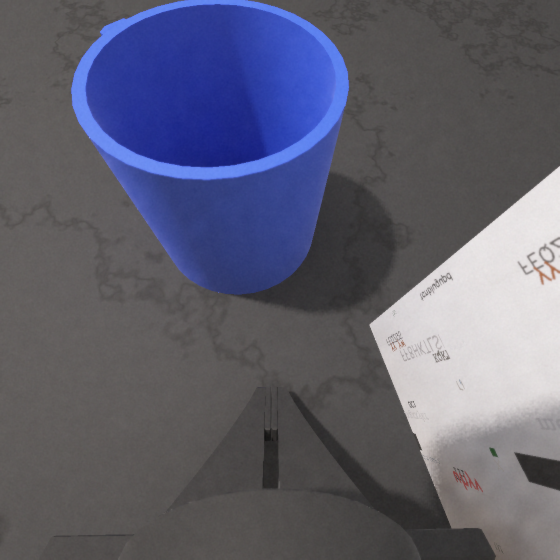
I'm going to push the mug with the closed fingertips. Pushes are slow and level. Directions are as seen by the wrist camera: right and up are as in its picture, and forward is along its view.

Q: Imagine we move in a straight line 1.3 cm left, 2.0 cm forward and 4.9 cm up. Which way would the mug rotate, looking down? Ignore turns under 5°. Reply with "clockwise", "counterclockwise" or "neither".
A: neither
